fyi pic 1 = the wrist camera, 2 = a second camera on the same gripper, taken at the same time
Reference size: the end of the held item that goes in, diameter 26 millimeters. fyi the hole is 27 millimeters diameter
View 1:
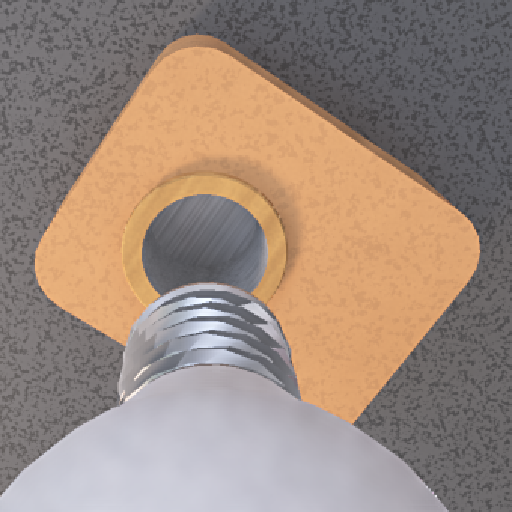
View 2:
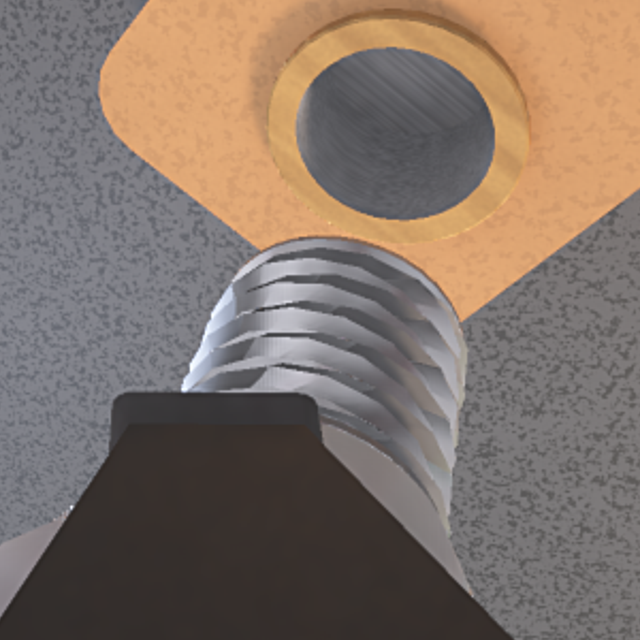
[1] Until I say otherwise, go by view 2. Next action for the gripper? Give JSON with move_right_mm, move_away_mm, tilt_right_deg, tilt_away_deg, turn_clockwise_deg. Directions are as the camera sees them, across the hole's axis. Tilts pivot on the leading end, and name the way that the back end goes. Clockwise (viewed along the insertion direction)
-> {"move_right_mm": 0.1, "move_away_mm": -0.1, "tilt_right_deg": 0, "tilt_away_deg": 0, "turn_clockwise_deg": 0}
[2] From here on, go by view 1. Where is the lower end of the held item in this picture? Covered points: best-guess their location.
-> [207, 353]
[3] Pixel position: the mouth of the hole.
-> [204, 254]
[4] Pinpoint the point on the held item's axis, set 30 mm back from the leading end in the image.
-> [211, 483]
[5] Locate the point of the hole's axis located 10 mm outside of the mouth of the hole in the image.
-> [205, 273]
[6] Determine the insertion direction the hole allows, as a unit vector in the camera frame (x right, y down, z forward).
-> [-0.01, -0.24, 0.97]
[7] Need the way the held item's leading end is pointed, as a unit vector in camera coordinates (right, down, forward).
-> [-0.01, -0.23, 0.97]
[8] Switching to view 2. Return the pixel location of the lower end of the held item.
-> [340, 332]
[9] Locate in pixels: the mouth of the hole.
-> [392, 137]
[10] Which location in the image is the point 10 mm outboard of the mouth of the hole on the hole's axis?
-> [382, 174]
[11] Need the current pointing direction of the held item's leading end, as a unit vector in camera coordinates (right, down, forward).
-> [0.30, -0.49, 0.82]
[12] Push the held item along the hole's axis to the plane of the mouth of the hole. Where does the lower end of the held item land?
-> [391, 138]
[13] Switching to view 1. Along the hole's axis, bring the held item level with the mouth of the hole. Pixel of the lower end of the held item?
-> [204, 254]
